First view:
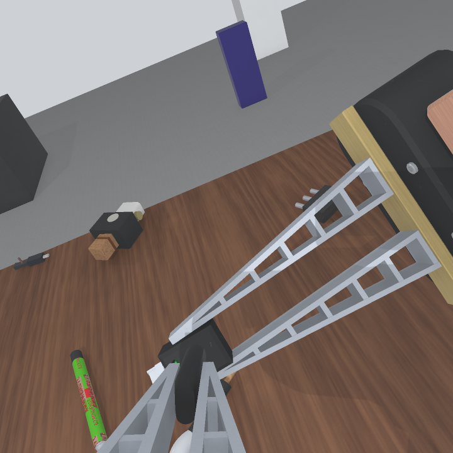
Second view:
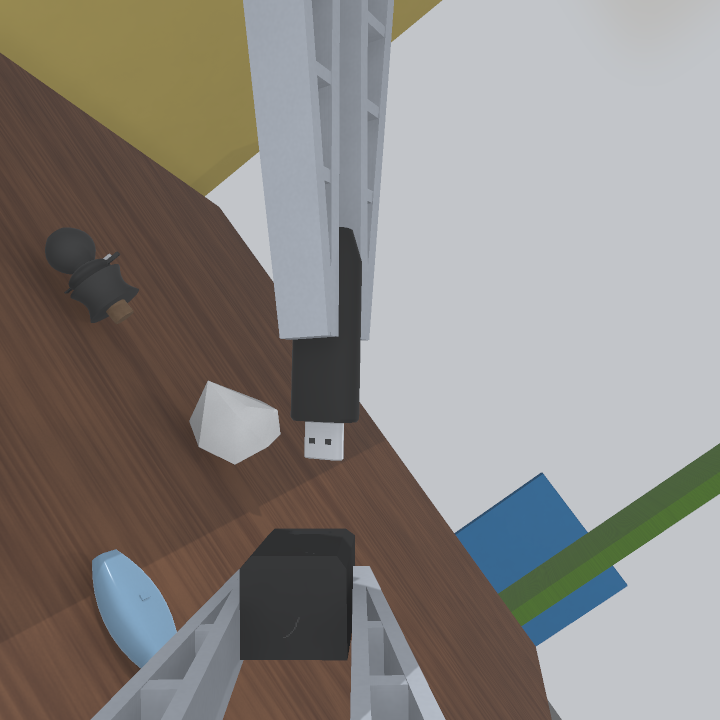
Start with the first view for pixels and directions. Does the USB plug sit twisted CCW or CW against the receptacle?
It sits twisted 29° CW.
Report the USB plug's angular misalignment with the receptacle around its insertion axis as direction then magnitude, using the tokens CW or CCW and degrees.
CW 29
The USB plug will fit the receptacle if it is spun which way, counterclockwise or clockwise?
counterclockwise
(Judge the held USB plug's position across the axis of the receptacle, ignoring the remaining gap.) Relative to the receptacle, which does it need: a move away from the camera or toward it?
away
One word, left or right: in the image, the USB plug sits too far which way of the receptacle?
right
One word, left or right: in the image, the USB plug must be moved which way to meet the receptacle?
left
